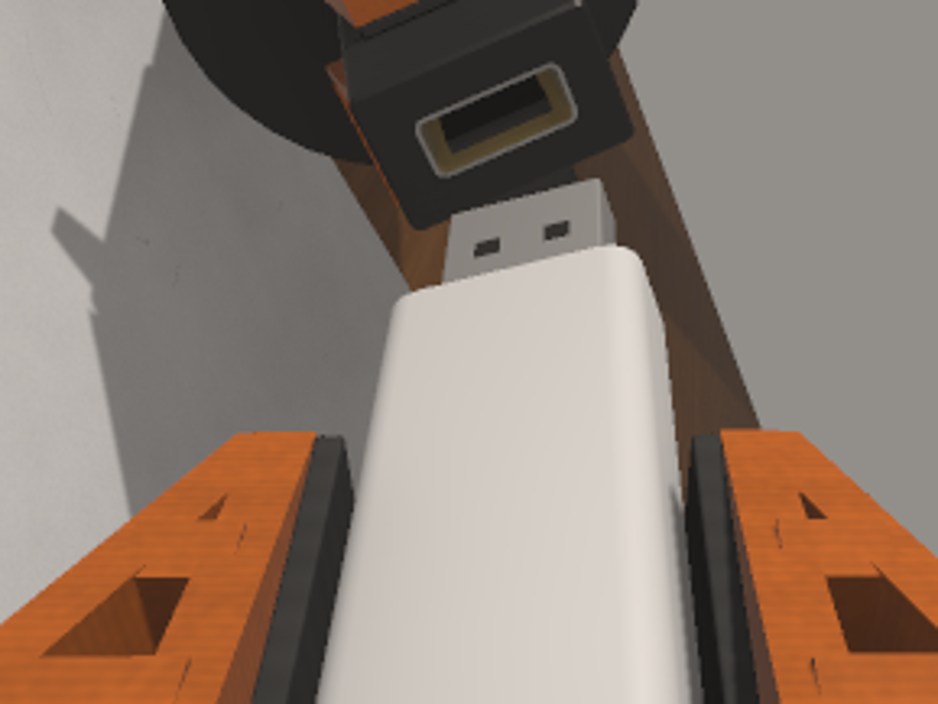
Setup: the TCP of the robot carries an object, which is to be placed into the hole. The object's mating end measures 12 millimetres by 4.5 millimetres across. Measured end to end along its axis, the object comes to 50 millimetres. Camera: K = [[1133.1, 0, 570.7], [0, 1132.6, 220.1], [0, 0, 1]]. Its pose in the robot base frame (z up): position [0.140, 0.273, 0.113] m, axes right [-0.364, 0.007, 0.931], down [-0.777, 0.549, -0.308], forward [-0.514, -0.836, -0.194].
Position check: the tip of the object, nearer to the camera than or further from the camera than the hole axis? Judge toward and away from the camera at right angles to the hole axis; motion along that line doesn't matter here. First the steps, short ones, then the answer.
Tip at (533,217), hole at (497,121)
Gap along the axis ≈ 12.6 mm
Pushed straight in, it lands at (505,150)
Its miss has a component of 30.3 px further from the camera
Scale that way ≈ 10.48 px/mm
Offset = 30.3 / 10.48 = 2.9 mm
Answer: further

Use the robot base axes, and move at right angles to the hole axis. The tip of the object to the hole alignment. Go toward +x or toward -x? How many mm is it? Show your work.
Move to the right ≈ 0.3 mm, along [-0.06, -0.22, 0.97]
Move further from the camera ≈ -2.9 mm, along [-1.00, 0.01, -0.06]
x: 0.3 × -0.06 + -2.9 × -1.0 = 2.9 mm
Answer: +x, 2.9 mm

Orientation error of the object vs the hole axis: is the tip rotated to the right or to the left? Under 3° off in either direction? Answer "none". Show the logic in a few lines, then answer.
Tip at (533,217)
30 mm back along its center line: (519,528)
If it were straight, that would be at (636,471)
The difference has a component of 130.9 px to the left
At about 18.11 px/mm, that's 130.9 / 18.11 = 7.2 mm
Its rear end leans asin(7.2 / 30) = 14° that way, so its tip points to the right
Answer: right

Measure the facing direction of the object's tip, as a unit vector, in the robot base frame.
[0.03, -1.00, 0.02]

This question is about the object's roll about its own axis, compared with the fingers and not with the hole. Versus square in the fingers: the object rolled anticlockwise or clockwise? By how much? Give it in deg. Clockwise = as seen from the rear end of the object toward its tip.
anticlockwise, 17°

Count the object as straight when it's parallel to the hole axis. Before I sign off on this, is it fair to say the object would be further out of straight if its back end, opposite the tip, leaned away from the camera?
Yes

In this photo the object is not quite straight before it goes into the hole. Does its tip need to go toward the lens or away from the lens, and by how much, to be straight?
Away from the lens, 3°

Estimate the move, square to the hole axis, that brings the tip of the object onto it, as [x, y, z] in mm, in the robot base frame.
[2.9, -0.1, 0.4]
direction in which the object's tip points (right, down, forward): [0.00, -0.58, 0.81]
